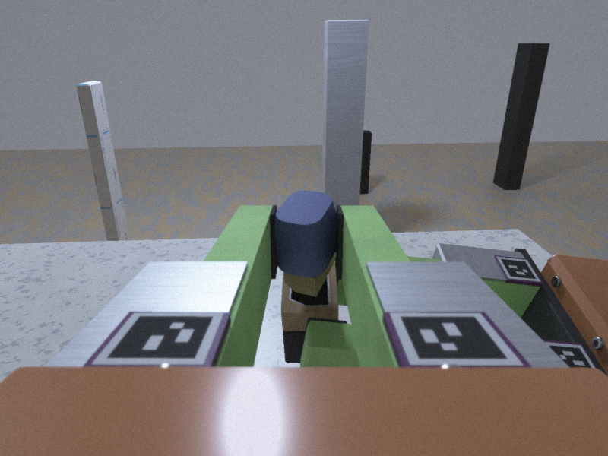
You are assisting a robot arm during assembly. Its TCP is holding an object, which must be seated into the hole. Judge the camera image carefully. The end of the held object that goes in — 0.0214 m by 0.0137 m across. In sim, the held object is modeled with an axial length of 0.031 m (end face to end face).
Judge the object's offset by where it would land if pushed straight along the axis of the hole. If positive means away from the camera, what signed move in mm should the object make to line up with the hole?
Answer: +2.1 mm

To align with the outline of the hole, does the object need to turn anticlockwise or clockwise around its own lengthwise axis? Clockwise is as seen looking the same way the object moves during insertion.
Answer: Anticlockwise

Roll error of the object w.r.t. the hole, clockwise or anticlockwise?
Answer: Clockwise

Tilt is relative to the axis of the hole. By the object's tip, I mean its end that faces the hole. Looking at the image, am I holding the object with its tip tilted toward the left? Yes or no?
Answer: No

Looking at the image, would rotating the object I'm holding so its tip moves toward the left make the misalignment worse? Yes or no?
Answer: No

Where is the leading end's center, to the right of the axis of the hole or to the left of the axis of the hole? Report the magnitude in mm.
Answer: 0.0 mm
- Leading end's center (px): (309, 274)
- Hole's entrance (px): (309, 284)
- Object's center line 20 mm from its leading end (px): (306, 231)
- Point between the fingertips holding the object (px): (306, 235)
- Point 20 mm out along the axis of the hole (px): (308, 245)
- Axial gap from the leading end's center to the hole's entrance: 7.4 mm
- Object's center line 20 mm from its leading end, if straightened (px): (308, 232)
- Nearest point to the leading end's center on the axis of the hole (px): (309, 270)
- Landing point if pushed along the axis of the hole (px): (309, 288)
